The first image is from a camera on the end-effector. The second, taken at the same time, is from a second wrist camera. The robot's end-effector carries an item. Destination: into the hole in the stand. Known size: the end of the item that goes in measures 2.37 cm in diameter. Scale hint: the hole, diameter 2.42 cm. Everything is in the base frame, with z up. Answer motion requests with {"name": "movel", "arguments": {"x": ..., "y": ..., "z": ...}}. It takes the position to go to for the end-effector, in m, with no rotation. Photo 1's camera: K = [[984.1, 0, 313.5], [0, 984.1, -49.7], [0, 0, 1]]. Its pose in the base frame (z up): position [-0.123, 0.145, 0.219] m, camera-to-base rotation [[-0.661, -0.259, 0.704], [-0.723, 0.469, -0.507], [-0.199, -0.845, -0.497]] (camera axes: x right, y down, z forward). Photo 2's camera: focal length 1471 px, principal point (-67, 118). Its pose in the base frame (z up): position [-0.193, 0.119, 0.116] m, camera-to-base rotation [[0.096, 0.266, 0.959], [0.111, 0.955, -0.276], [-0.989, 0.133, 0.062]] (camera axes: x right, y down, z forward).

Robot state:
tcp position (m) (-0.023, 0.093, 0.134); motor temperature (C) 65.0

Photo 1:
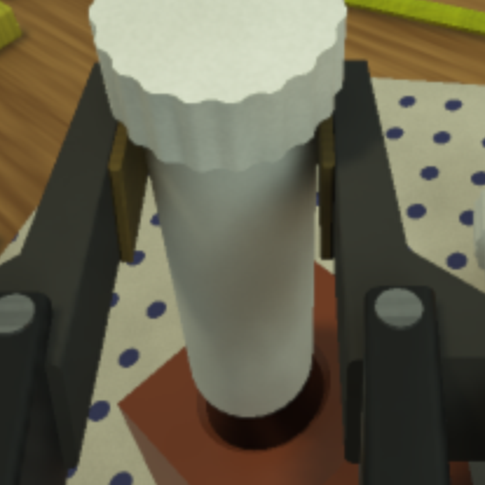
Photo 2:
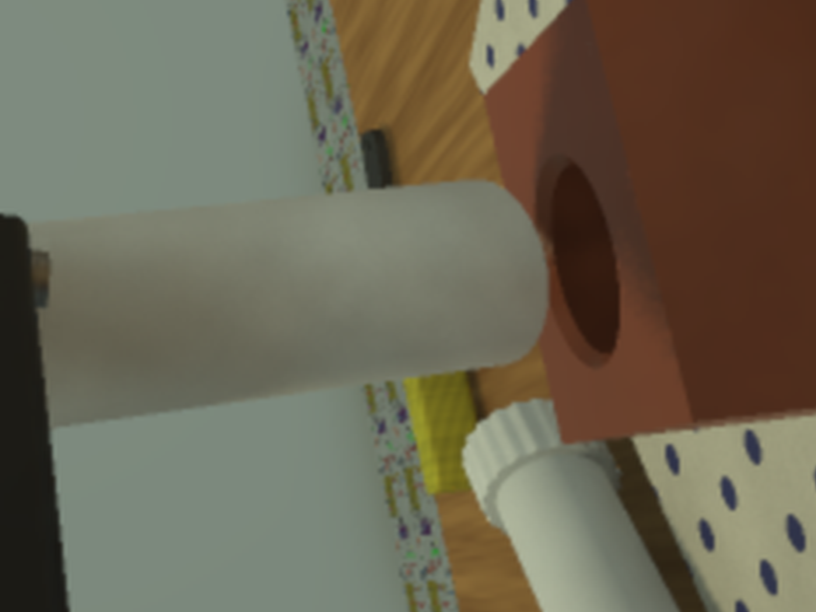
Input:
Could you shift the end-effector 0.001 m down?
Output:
{"name": "movel", "arguments": {"x": -0.023, "y": 0.093, "z": 0.133}}
